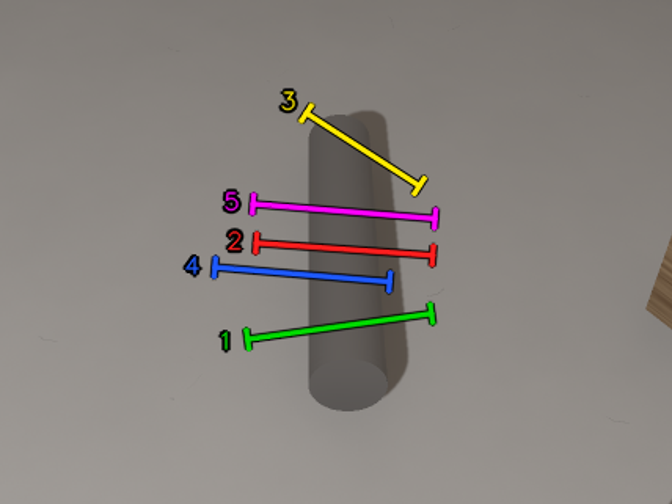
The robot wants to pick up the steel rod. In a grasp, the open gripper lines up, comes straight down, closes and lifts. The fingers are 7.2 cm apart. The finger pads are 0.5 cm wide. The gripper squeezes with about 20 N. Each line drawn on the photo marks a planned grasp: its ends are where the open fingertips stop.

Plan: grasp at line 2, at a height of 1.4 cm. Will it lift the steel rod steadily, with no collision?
Yes
